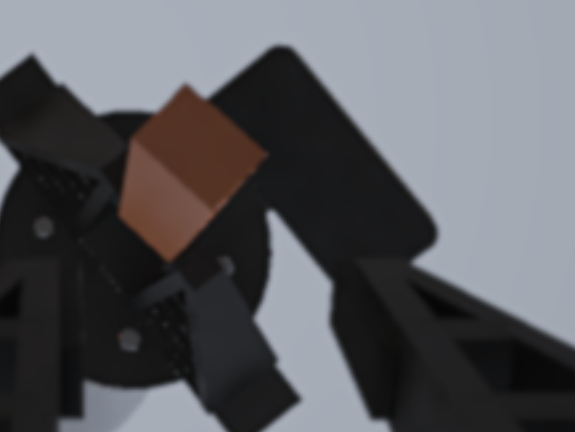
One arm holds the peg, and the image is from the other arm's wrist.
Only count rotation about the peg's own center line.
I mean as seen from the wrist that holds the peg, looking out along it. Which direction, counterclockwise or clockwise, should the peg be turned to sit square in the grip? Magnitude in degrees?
9 degrees counterclockwise
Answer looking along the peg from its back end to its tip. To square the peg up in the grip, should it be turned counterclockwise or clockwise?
Counterclockwise
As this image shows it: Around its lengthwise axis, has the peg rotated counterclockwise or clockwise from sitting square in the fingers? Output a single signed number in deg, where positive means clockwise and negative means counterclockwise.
-9
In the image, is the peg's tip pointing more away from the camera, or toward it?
Toward
